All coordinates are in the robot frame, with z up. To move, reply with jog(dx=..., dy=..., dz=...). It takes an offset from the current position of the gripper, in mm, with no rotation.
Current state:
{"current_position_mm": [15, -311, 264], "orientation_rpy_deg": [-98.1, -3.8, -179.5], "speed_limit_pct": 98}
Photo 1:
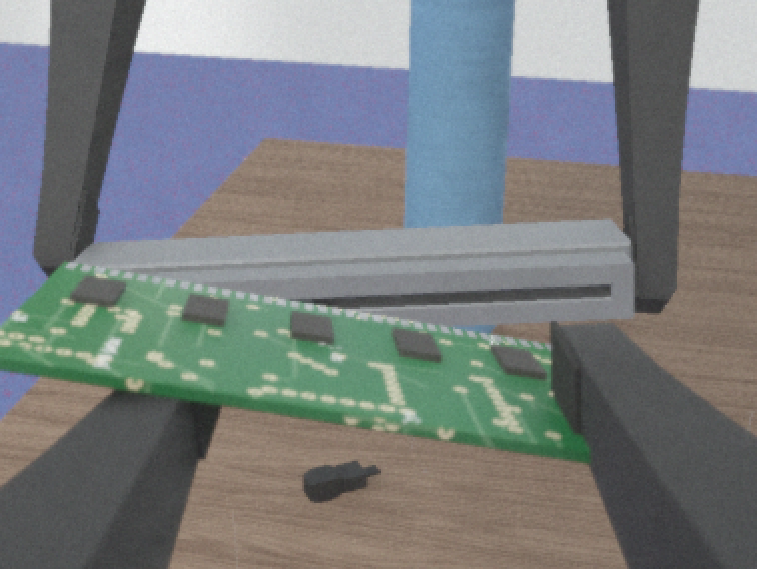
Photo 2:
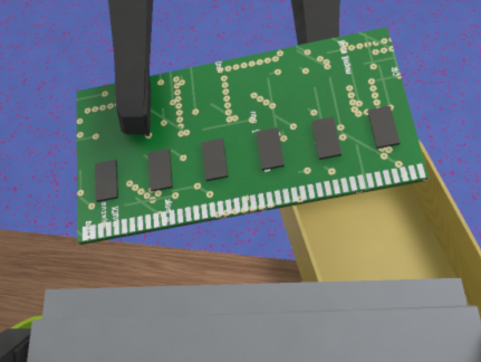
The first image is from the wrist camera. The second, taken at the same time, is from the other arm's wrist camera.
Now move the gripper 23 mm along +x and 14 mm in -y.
jog(dx=23, dy=-14, dz=0)
